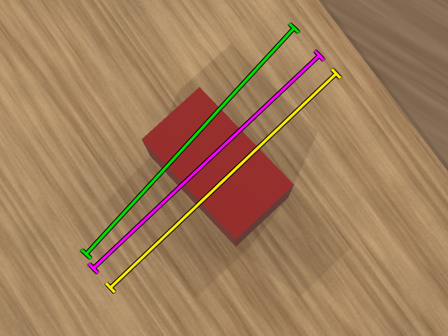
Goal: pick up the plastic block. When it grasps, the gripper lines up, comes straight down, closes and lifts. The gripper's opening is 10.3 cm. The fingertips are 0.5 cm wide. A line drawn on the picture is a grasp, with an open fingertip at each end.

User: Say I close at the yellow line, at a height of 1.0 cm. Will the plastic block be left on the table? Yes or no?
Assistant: No
